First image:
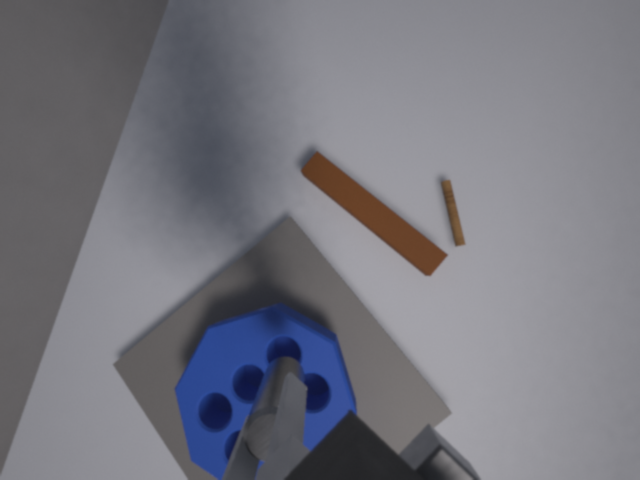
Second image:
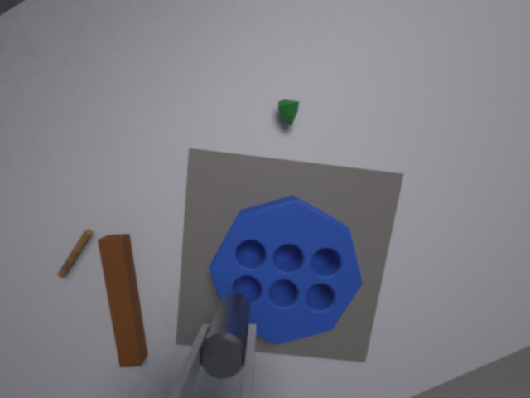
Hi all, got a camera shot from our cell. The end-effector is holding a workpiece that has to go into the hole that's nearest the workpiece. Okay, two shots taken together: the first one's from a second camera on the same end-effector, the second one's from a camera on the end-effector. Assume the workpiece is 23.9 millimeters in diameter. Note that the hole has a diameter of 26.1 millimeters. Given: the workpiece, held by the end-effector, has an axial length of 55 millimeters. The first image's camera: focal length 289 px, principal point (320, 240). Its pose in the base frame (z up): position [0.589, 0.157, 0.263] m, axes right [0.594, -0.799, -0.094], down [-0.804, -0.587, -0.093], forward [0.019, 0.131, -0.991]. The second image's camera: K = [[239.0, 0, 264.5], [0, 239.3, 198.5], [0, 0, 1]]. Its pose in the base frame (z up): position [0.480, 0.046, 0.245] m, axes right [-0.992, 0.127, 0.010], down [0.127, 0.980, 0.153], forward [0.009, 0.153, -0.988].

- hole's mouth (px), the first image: (283, 354)
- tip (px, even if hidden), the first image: (285, 374)
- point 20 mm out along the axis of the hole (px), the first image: (276, 363)
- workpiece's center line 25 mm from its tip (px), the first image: (279, 397)
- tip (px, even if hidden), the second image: (235, 307)
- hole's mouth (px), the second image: (246, 290)
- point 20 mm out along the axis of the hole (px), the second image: (244, 303)
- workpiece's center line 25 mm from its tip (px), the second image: (230, 326)
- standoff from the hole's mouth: 36.4 mm
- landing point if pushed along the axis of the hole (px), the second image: (239, 282)
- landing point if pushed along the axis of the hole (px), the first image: (295, 356)
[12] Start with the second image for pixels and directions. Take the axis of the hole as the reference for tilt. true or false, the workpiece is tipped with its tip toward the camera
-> false
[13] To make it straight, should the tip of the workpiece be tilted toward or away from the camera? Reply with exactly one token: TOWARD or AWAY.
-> TOWARD
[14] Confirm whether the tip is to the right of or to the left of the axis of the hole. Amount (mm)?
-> left, 6.9 mm
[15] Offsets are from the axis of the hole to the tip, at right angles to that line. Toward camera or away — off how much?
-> 6.5 mm toward the camera.
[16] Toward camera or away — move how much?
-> 6.5 mm away from the camera.
